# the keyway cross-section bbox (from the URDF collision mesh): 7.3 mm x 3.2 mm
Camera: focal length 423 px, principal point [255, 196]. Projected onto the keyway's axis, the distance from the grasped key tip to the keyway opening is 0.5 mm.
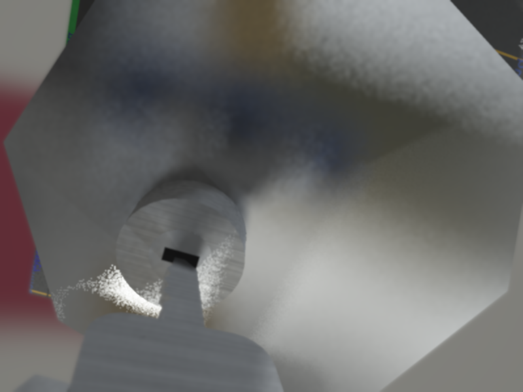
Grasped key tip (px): [177, 264]
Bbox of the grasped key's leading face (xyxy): [170, 257, 184, 271]
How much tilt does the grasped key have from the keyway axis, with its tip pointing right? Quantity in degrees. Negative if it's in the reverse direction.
-10
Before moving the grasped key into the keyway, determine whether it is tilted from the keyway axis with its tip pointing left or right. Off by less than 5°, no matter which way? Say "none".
Left
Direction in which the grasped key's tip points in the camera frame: [-0.19, -0.34, 0.92]
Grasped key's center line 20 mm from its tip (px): [180, 326]
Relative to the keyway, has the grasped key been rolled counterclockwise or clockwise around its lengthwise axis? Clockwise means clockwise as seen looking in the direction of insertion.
Clockwise
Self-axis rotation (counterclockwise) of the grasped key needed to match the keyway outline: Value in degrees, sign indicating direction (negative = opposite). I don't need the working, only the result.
3
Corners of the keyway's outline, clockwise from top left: [164, 246], [200, 256], [196, 269], [161, 259]
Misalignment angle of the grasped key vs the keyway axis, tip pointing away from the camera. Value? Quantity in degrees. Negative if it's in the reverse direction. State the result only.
5
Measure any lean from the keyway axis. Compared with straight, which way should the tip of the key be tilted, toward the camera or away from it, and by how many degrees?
Toward the camera, 5°
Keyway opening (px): [180, 258]
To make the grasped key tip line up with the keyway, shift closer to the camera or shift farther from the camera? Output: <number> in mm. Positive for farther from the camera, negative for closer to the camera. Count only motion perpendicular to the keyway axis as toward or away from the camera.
-1
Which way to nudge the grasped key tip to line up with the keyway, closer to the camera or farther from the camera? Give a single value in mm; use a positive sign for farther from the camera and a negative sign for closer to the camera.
-1
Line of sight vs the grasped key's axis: 29°
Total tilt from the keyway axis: 11°
